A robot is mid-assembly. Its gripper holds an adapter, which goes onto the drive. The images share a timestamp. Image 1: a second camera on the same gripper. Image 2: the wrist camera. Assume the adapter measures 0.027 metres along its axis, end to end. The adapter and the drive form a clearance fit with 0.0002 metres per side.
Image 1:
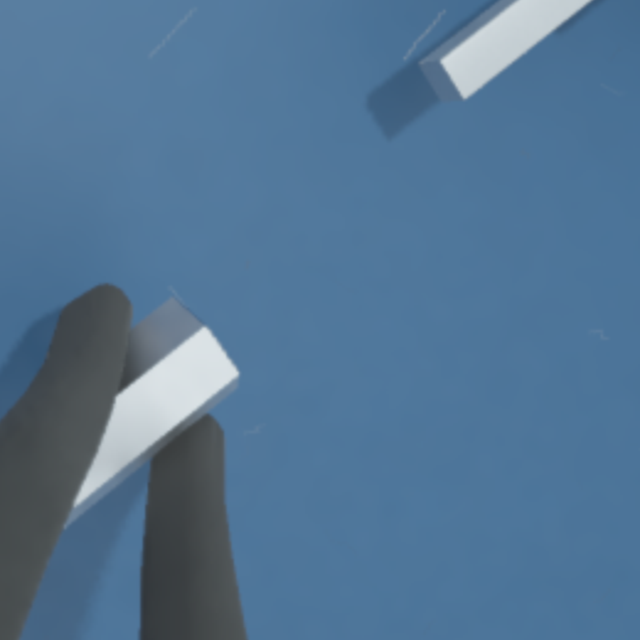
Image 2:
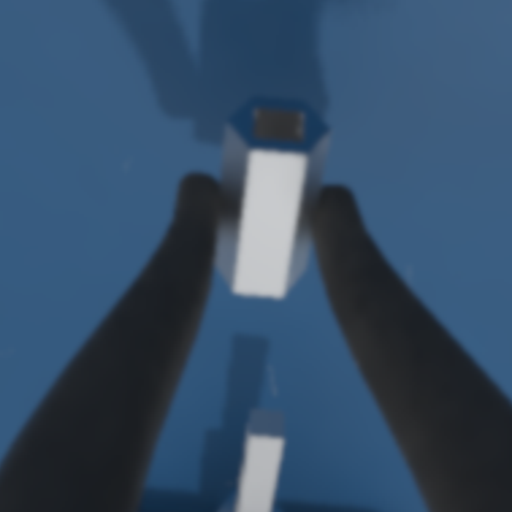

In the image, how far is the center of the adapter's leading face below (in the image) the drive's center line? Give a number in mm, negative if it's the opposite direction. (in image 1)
7.5

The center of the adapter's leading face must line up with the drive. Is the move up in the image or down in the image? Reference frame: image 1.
up

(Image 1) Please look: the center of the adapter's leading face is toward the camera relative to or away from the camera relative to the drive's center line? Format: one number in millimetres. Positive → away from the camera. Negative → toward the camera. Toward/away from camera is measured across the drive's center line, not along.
-3.9

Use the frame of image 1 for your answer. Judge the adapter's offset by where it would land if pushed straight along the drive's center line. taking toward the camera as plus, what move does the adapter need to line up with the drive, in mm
-3.9 mm
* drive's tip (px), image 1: (440, 81)
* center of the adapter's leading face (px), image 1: (207, 341)
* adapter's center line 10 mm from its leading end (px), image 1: (143, 392)
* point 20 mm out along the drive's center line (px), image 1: (326, 171)
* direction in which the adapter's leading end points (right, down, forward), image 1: [0.78, -0.60, 0.19]
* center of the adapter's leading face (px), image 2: (258, 266)
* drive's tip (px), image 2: (267, 423)
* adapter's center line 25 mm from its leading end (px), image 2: (276, 138)
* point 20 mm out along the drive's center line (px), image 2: (279, 353)
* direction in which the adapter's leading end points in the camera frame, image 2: [-0.05, 0.76, 0.64]
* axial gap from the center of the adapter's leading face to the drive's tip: 46.7 mm
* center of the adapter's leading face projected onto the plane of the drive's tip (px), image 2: (233, 447)
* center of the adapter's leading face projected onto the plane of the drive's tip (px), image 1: (487, 118)
